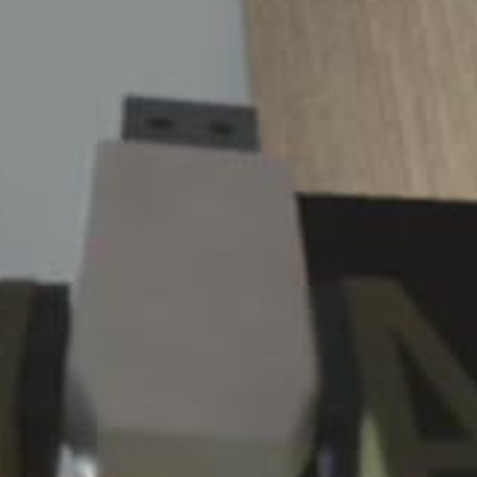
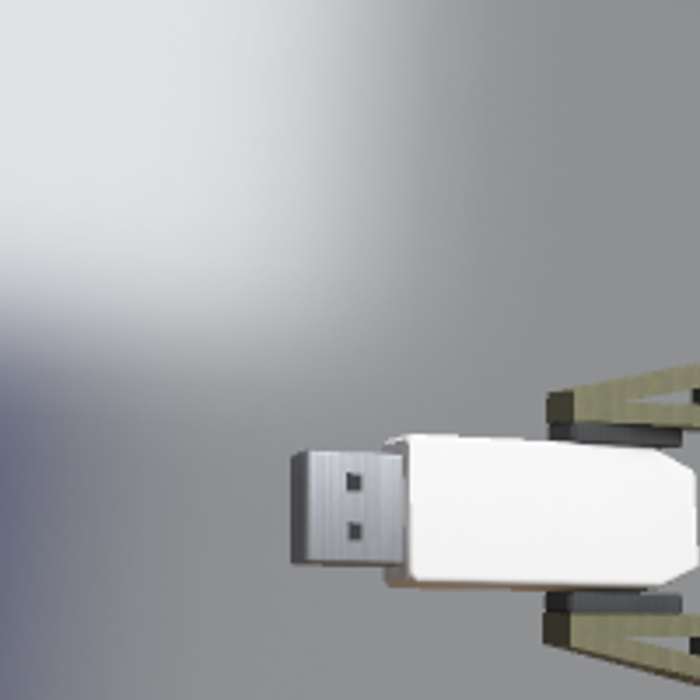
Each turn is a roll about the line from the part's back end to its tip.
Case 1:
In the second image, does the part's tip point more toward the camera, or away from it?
toward
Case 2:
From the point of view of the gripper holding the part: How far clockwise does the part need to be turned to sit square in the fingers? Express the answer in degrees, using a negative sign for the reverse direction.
-6
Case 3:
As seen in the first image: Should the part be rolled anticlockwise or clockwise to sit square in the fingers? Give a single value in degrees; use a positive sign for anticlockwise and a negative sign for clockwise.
+6
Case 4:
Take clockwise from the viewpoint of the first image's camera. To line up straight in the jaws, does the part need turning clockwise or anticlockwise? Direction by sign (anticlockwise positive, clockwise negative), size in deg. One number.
+6
